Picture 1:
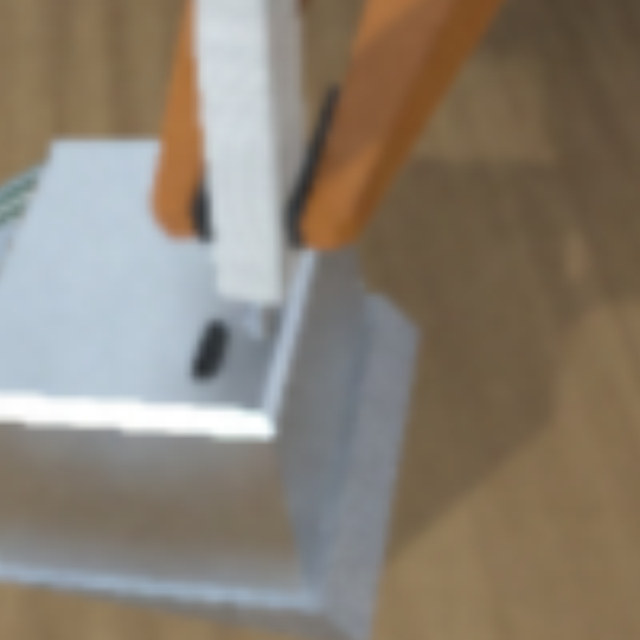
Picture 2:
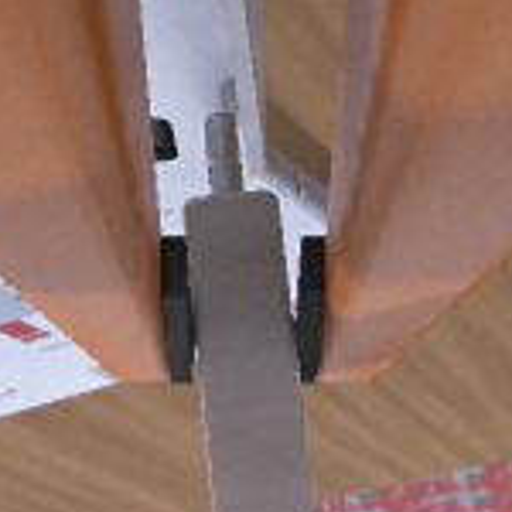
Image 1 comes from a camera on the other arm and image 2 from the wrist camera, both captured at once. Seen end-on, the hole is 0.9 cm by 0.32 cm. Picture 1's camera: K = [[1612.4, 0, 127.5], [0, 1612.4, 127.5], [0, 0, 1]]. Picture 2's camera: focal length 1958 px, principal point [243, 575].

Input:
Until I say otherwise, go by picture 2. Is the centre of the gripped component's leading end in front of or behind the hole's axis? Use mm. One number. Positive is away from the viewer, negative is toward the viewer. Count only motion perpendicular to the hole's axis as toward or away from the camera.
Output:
-5.0
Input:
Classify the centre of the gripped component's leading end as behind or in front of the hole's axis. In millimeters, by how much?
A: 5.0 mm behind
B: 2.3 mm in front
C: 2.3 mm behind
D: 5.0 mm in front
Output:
D
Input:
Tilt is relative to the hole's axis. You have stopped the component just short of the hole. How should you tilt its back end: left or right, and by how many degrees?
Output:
Left, 6°
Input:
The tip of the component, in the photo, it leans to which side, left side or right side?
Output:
left
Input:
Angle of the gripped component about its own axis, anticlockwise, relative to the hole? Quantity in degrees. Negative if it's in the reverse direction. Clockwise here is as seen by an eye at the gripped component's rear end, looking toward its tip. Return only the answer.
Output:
-3
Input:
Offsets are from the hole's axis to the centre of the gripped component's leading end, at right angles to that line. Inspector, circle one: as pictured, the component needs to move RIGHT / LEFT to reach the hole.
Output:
Left
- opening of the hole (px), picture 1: [210, 350]
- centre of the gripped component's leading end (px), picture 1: [267, 312]
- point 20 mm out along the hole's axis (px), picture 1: [177, 212]
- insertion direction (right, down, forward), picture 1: [0.20, 0.77, 0.60]
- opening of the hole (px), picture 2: [155, 140]
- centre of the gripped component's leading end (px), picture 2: [220, 132]
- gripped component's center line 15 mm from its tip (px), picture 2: [240, 315]
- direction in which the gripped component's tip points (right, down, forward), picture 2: [-0.11, -0.98, 0.18]
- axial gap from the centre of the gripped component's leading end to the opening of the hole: 1.5 mm
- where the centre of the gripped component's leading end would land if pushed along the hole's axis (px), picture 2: [220, 114]
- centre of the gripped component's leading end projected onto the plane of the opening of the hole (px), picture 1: [269, 322]
